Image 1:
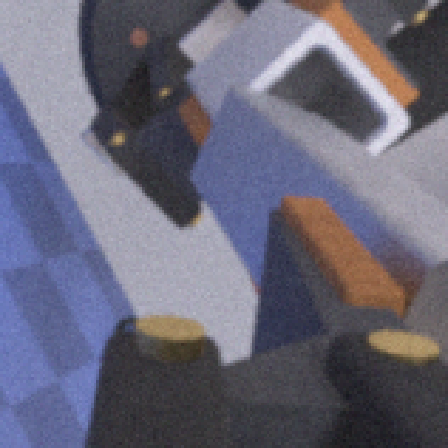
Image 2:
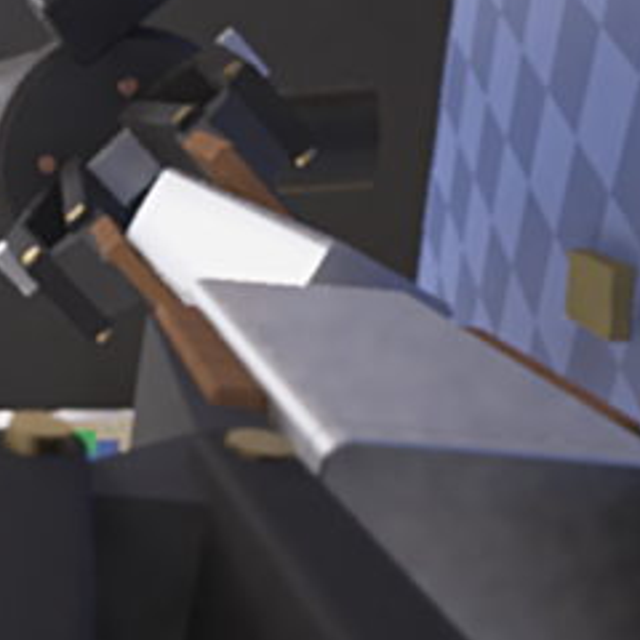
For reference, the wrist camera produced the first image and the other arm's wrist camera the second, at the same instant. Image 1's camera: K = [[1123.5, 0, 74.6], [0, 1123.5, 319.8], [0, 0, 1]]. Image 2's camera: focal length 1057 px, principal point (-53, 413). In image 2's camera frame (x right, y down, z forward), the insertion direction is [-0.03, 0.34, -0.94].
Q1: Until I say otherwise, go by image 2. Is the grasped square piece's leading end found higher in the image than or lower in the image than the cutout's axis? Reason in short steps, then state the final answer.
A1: Leading end at (352, 339), cutout at (281, 390)
Gap along the axis ≈ 8.4 mm
Pushed straight in, it lands at (375, 358)
Its miss has a component of 32.3 px toward the top of the picture
Scale that way ≈ 7.91 px/mm
Offset = 32.3 / 7.91 = 4.1 mm
=> Higher
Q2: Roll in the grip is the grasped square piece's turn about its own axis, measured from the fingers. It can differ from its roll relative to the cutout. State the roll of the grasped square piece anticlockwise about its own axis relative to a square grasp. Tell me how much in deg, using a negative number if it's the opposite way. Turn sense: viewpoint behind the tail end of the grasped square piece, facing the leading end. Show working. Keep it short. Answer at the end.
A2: Across its leading end, its midline runs from (310, 402) to (397, 274)
Square in the fingers, that would run from (293, 390) to (413, 288)
So it's rolled about 18° clockwise
=> -18
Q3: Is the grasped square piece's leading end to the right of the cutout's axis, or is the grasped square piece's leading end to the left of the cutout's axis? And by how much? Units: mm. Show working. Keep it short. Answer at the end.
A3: Leading end at (352, 339), cutout at (281, 390)
Gap along the axis ≈ 8.4 mm
Pushed straight in, it lands at (375, 358)
Its miss has a component of 90.3 px to the right
Scale that way ≈ 8.31 px/mm
Offset = 90.3 / 8.31 = 10.9 mm
=> Right, 10.9 mm
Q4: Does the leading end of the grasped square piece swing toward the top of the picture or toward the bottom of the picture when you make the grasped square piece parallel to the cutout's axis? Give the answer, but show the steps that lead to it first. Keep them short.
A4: Leading end at (352, 339)
50 mm back along its center line: (247, 268)
If it were straight, that would be at (257, 260)
The difference has a component of 8.7 px toward the bottom of the picture
At about 5.74 px/mm, that's 8.7 / 5.74 = 1.5 mm
Its tail end leans asin(1.5 / 50) = 2° that way, so its leading end points toward the top of the picture
=> Down
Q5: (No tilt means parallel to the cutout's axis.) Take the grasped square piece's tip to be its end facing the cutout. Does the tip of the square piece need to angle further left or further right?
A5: Further left
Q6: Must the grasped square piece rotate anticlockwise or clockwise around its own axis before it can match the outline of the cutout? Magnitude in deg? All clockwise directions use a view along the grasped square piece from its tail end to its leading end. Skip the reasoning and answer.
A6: Clockwise, 24 degrees
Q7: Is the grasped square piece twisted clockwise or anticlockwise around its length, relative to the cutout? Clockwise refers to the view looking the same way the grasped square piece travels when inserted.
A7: Anticlockwise
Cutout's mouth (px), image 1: (312, 121)
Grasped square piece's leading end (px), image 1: (258, 151)
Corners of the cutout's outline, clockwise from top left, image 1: (236, 120), (319, 44), (387, 122), (306, 195)
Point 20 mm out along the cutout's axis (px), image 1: (336, 143)
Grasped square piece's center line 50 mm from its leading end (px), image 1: (331, 227)
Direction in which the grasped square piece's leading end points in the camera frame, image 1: [-0.05, -0.35, 0.94]
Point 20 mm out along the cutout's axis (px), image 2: (243, 344)
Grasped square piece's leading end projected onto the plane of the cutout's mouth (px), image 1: (251, 142)
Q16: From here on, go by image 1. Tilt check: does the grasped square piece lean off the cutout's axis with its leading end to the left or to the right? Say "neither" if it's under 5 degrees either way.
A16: neither
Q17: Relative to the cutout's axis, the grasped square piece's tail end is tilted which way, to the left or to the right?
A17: Right
